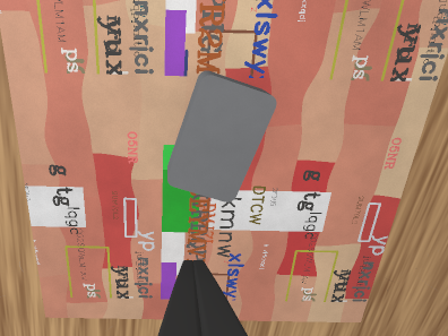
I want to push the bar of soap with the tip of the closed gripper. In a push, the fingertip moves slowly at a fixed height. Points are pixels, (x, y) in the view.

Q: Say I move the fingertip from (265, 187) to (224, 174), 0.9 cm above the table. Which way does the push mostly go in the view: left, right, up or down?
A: left

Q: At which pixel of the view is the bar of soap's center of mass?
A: (217, 138)

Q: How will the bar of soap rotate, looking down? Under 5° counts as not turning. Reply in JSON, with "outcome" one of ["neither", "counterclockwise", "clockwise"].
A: {"outcome": "clockwise"}
